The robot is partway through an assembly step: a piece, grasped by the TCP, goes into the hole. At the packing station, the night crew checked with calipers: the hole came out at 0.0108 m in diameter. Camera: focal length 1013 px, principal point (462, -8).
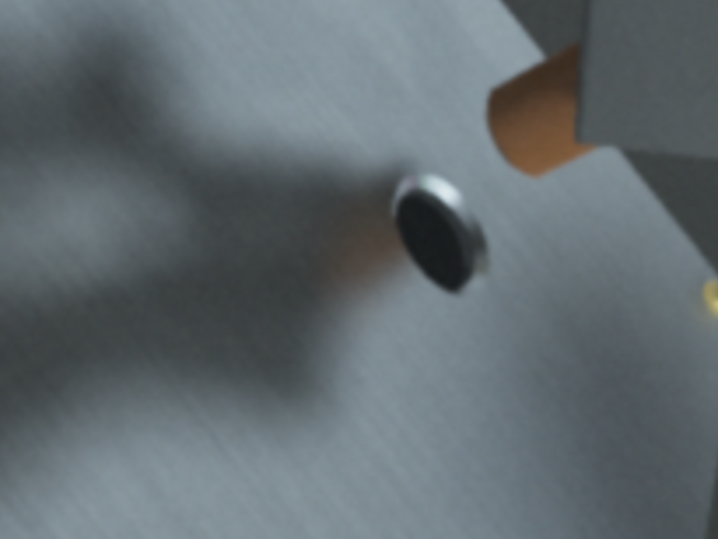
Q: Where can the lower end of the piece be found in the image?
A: (509, 135)

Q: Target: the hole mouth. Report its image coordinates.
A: (443, 233)

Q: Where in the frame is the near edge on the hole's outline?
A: (415, 252)

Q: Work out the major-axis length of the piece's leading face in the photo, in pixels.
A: 79

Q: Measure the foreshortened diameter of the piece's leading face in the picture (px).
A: 34

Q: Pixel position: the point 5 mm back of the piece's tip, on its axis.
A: (549, 114)

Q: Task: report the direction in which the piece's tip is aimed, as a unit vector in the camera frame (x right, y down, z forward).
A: [-0.78, 0.48, 0.41]

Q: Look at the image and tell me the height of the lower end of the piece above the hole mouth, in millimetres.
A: 6.9

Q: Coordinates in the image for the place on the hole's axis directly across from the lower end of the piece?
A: (494, 200)

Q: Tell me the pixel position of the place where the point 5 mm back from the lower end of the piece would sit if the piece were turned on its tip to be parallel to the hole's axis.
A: (545, 111)

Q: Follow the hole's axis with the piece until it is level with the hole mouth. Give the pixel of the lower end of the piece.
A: (462, 167)

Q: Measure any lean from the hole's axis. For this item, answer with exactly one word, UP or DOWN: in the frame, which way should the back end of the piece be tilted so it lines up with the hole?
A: UP

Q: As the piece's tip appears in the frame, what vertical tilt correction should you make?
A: Tip tilted down

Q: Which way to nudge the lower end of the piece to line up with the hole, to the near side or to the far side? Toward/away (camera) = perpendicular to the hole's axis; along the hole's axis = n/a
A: near side

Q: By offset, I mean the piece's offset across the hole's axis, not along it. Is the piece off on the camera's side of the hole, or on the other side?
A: the other side

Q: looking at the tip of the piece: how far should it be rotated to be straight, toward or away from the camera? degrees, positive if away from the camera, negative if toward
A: +4°

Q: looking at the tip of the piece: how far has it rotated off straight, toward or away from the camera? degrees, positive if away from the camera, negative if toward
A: -4°
